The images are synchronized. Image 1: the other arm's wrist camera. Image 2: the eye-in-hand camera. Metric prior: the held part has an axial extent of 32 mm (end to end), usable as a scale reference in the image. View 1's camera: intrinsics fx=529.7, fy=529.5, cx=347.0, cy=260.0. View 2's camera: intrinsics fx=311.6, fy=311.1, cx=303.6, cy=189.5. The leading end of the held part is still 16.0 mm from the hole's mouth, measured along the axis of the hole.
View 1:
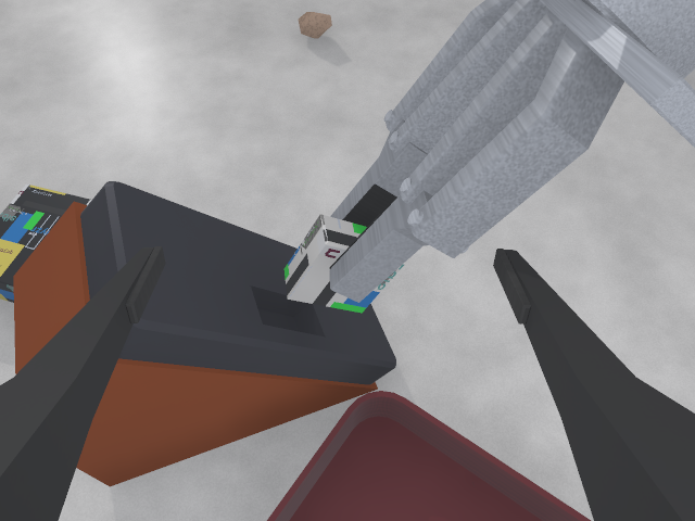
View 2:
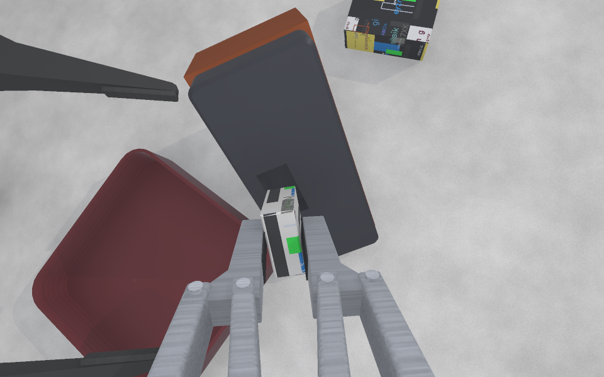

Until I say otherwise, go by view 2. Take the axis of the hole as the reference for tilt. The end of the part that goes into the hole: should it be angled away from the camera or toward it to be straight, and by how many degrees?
Toward the camera, 18°
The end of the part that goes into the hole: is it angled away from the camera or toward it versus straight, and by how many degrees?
Away from the camera, 18°
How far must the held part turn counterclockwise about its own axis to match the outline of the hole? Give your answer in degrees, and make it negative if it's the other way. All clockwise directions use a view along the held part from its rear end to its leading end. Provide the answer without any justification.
13
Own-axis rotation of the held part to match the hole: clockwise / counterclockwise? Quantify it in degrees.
Counterclockwise, 13 deg
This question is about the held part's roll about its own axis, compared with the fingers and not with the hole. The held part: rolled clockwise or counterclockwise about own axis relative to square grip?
Counterclockwise
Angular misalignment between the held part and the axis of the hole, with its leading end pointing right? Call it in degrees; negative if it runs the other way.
6
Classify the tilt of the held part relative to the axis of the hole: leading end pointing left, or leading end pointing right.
Right
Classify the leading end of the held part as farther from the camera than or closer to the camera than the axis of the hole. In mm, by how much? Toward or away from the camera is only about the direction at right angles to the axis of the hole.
Farther, 2.7 mm
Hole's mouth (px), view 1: (289, 312)
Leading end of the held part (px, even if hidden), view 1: (322, 292)
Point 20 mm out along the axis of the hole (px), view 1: (324, 283)
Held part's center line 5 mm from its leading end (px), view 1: (328, 284)
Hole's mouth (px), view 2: (283, 192)
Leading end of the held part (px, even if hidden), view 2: (287, 215)
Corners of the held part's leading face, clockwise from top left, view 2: (269, 190), (293, 186), (303, 238), (280, 242)
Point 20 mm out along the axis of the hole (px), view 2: (287, 216)
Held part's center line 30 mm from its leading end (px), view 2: (284, 243)
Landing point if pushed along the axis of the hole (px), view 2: (284, 196)
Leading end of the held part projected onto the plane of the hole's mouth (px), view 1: (294, 315)
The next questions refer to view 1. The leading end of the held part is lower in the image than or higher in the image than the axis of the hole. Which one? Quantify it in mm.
Lower, 2.2 mm
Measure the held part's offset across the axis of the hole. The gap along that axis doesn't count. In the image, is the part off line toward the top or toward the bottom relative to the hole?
Toward the bottom
